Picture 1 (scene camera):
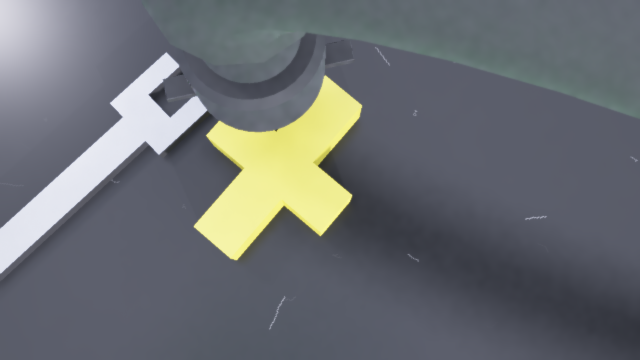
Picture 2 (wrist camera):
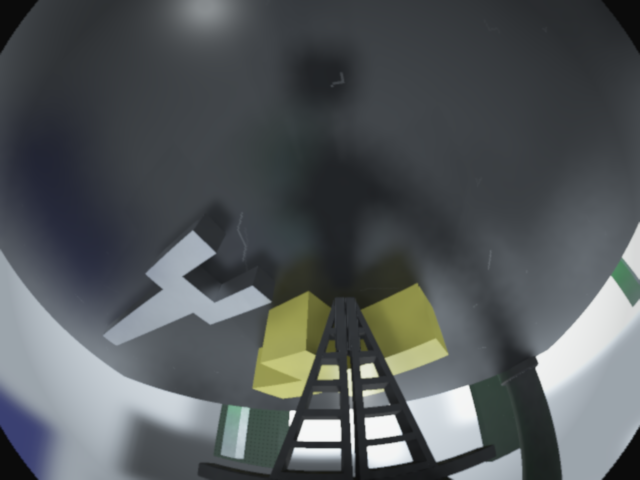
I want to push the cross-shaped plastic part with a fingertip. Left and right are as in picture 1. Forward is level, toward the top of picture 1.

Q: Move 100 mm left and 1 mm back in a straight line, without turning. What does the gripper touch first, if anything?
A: The cross-shaped plastic part
